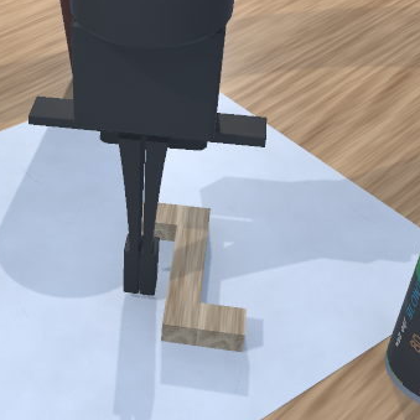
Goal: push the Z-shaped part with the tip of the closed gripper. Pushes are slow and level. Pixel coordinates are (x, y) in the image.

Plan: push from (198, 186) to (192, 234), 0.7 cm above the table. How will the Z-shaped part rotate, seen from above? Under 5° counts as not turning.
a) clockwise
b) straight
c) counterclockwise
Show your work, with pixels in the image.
In the image, it goes mostly down.
The center of mass is at (187, 270).
The push's line passes through the center of mass.
Pushing down, through the center of mass, slides it with almost no turn.
Answer: b
